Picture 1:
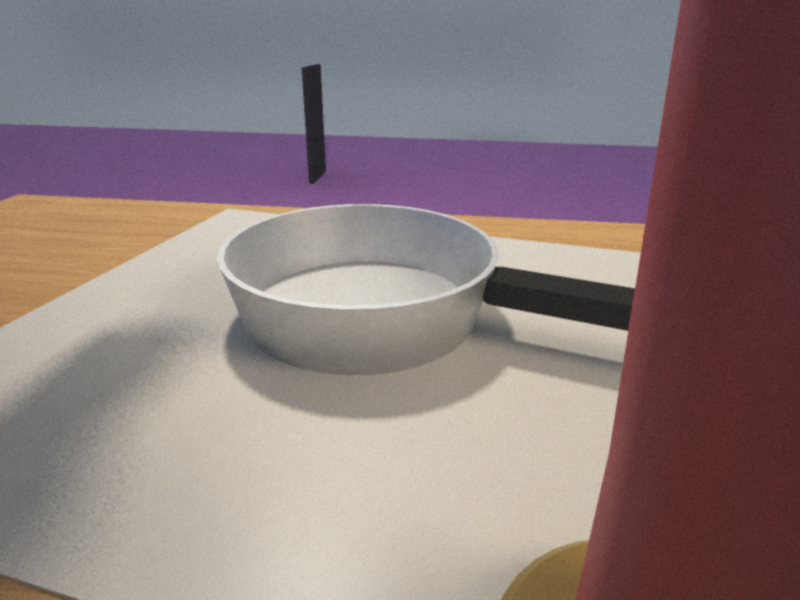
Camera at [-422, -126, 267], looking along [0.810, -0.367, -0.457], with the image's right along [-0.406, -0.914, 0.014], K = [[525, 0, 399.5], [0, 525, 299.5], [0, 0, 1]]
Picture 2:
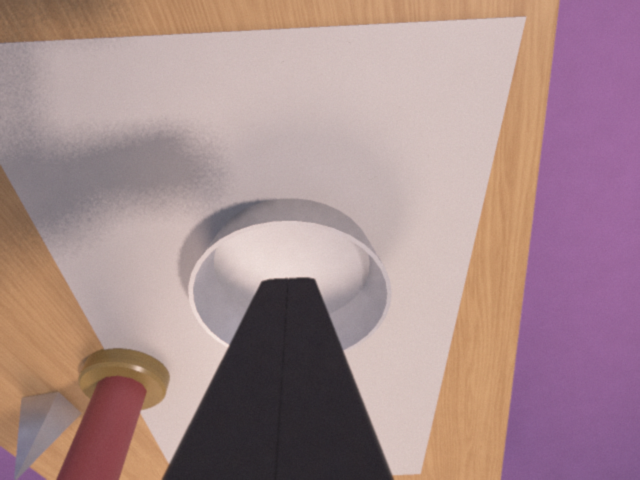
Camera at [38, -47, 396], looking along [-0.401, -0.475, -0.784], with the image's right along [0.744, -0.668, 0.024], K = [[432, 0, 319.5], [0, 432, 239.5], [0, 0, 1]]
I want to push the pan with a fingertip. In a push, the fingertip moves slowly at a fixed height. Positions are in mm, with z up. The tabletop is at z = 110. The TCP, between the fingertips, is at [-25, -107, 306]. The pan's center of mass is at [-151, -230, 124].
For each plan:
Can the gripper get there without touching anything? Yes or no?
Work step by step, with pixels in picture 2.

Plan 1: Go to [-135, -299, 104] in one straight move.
Path of the gripper's tip: [289, 283] to [353, 297]
Height above the table: 196 mm to -6 mm
After 275 mm, a finger hits the pan at [372, 329].
Answer: No
